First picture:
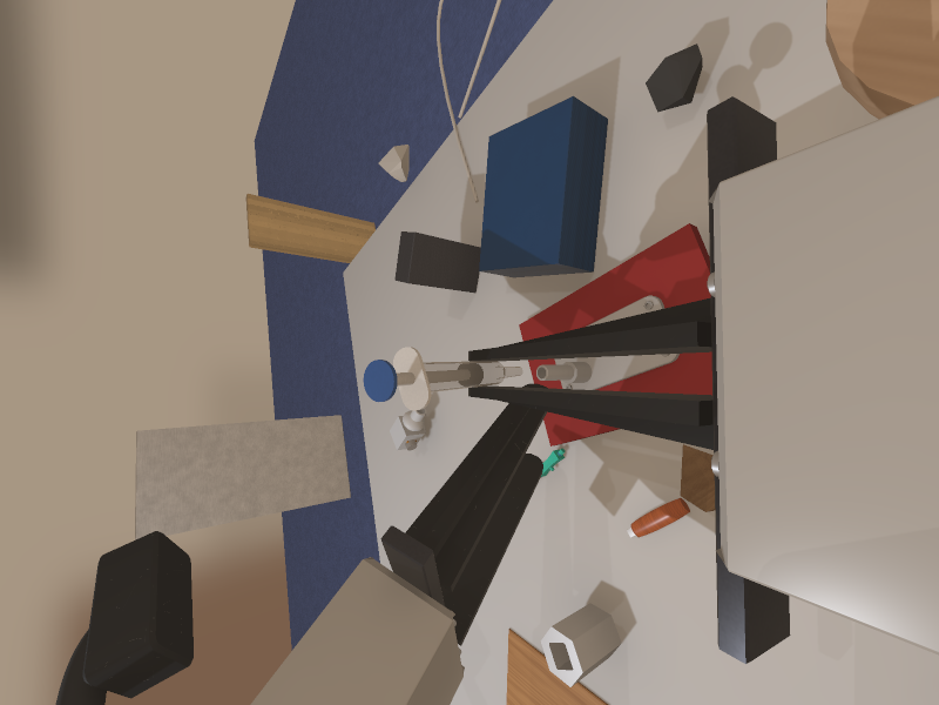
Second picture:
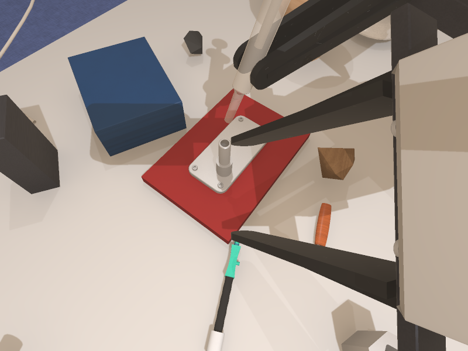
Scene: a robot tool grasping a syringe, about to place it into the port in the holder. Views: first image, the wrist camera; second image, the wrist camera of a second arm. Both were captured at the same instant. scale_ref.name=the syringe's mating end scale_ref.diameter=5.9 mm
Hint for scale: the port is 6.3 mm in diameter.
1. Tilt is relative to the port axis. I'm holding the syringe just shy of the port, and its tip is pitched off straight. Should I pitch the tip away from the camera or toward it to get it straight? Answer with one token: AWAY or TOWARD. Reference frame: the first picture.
TOWARD
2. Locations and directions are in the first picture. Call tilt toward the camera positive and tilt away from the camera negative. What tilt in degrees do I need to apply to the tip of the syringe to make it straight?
+19°
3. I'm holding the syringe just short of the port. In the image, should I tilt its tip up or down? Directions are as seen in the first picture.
Down
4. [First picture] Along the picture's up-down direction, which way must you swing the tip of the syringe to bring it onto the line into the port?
Downward
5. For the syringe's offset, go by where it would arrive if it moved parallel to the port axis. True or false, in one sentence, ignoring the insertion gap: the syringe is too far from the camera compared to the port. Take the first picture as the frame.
False, it is not too far from the camera.
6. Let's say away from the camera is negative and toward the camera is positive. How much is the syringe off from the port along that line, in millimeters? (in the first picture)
+2.8 mm
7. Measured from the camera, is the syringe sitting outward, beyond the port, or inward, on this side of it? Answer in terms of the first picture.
Inward
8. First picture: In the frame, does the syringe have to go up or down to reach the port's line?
It has to go down in the frame.
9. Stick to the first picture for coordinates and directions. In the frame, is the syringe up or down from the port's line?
It's up from the line in the frame.
